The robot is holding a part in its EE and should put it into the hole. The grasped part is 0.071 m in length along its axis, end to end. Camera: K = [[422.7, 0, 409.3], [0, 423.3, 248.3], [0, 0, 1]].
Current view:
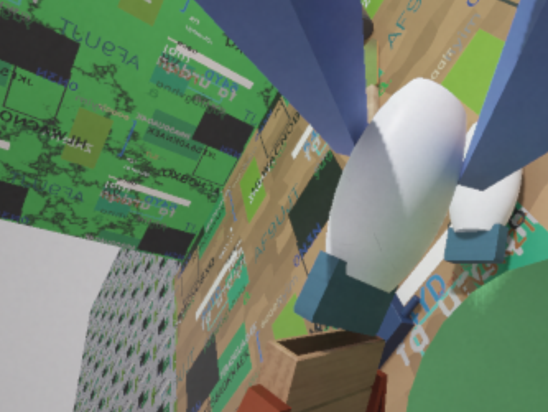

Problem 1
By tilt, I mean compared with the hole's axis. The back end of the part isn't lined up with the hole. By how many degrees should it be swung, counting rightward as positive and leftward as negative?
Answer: -9°
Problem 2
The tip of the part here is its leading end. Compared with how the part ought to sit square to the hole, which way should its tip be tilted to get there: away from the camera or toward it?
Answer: Away from the camera
